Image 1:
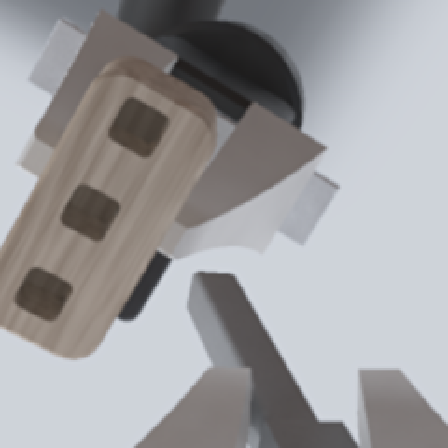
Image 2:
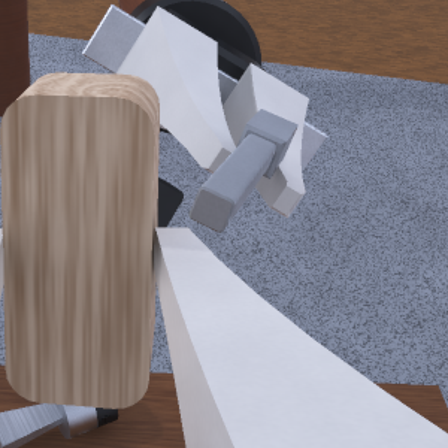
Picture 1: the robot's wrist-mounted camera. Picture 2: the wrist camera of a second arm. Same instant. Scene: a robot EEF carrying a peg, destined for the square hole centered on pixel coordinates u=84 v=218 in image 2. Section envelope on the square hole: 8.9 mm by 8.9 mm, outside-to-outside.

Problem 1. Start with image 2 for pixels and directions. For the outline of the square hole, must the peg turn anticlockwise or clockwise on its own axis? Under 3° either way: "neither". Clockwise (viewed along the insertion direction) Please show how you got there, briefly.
Across its leading end, its midline runs from (195, 202) to (226, 217)
Matched to the square hole, that would run from (194, 208) to (227, 212)
So it's rolled about 19° anticlockwise
So: clockwise

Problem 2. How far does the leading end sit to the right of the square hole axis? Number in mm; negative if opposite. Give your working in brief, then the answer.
Leading end at (211, 210), square hole at (84, 218)
Gap along the axis ≈ 12.5 mm
Pushed straight in, it lands at (212, 233)
Its miss has a component of 128.4 px to the right
Scale that way ≈ 5.28 px/mm
Offset = 128.4 / 5.28 = 24.3 mm
So: 24.3

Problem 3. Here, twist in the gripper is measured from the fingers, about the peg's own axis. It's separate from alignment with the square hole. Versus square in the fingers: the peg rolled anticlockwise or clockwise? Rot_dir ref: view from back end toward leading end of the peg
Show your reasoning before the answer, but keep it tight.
Across its leading end, its midline runs from (195, 202) to (226, 217)
Square in the fingers, that would run from (197, 199) to (224, 221)
So it's rolled about 14° clockwise
So: clockwise

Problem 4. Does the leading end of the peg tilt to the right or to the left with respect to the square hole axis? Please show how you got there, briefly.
Leading end at (211, 210)
50 mm back along its center line: (259, 149)
If it were straight, that would be at (207, 145)
The difference has a component of 51.6 px to the right
At about 3.85 px/mm, that's 51.6 / 3.85 = 13.4 mm
Its back end leans asin(13.4 / 50) = 16° that way, so its leading end points to the left
So: left
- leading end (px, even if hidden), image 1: (210, 291)
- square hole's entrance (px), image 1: (90, 212)
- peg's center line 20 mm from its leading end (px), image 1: (240, 348)
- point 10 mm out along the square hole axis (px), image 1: (83, 228)
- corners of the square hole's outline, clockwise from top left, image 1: (79, 180), (123, 204), (100, 244), (56, 221)
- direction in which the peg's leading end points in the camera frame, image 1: [-0.31, -0.40, 0.86]
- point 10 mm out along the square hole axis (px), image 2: (91, 201)
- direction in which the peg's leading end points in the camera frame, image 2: [-0.39, 0.20, -0.90]
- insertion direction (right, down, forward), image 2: [-0.13, 0.22, -0.97]
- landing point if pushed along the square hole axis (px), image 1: (210, 268)
